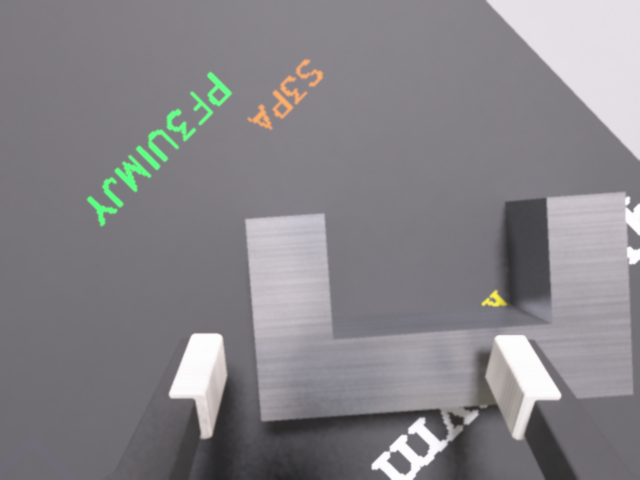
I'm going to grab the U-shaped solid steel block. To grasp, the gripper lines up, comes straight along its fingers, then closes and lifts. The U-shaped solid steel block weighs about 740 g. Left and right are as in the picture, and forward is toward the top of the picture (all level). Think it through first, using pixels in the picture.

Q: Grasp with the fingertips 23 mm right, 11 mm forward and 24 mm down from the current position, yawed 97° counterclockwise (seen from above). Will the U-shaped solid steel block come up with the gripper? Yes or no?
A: Open fingertips: [412, 186] and [435, 401]
Their height above the table: 10 mm
Way in: clear.
The fingers overlap it by 21 mm from their tips.
Width at the pads: 20 mm
Once gripped, the pads press on it head-on.
Weight: about 740 g
Center of mass: [430, 318]
The pads can hold that.
Answer: Yes
